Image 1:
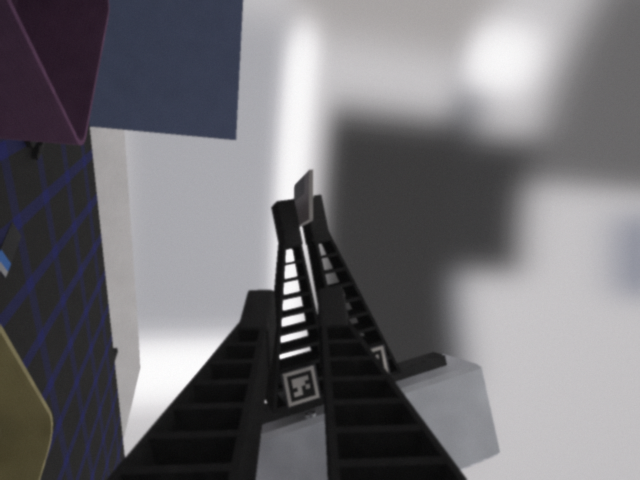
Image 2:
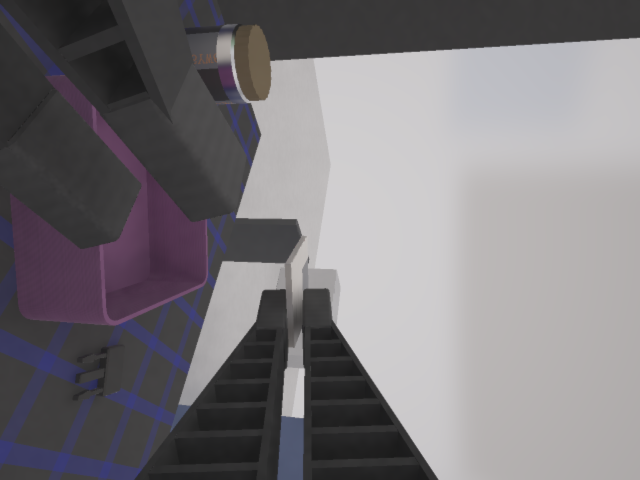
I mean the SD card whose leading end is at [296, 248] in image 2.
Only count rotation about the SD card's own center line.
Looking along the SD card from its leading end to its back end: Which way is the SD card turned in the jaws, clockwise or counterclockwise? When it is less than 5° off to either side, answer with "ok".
Clockwise

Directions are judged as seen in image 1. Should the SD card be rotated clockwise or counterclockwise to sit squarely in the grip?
Counterclockwise

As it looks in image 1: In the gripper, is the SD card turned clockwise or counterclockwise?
Clockwise
